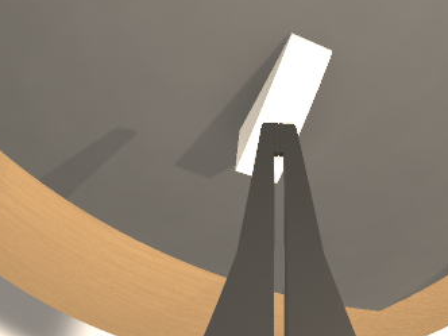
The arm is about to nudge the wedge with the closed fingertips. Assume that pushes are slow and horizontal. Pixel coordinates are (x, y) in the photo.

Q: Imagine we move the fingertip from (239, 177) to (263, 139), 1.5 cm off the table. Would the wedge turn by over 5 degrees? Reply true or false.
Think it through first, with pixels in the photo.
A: In the photo, it goes mostly up.
The center of mass is at (275, 119).
The push's line passes through the center of mass.
Pushing up, through the center of mass, slides it with almost no turn.
Answer: false
